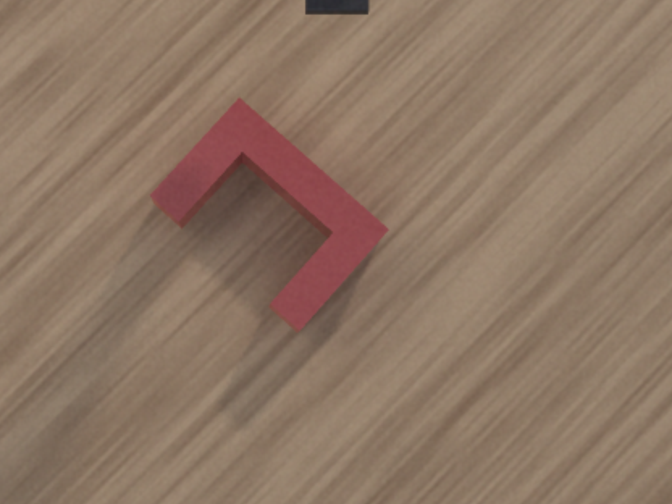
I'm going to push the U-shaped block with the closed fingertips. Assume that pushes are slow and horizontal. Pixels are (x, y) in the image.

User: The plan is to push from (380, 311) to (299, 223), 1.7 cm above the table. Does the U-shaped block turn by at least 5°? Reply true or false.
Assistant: false
